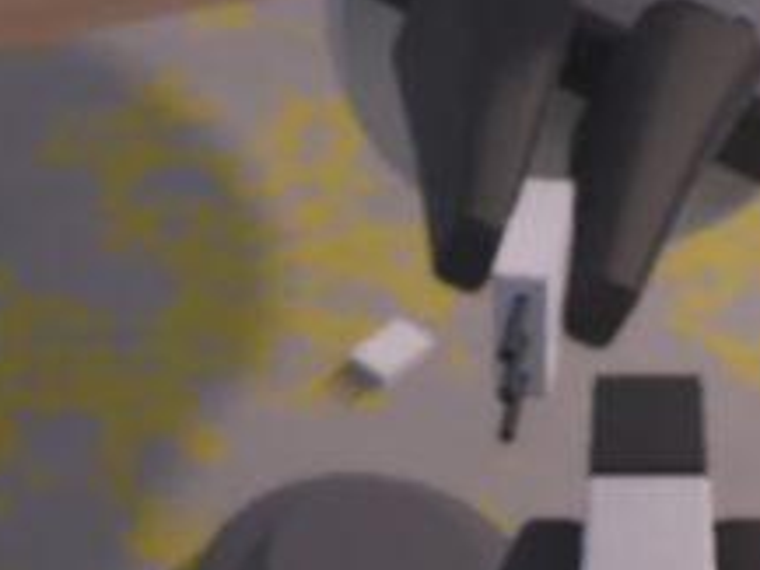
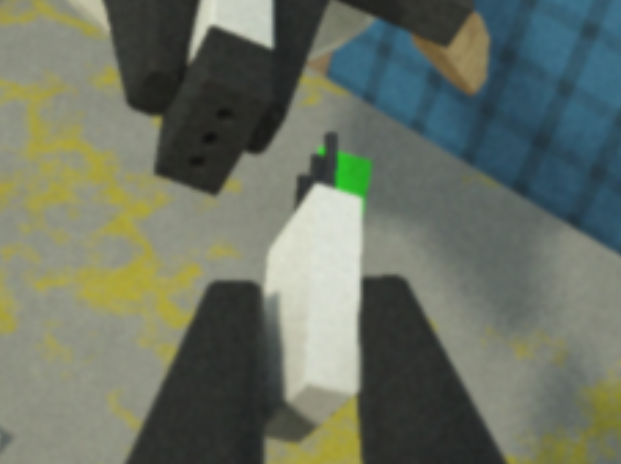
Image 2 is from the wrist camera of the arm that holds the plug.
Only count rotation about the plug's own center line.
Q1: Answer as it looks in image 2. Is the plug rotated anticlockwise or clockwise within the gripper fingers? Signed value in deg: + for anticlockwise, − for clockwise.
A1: -25
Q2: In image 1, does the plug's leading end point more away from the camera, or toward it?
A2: toward
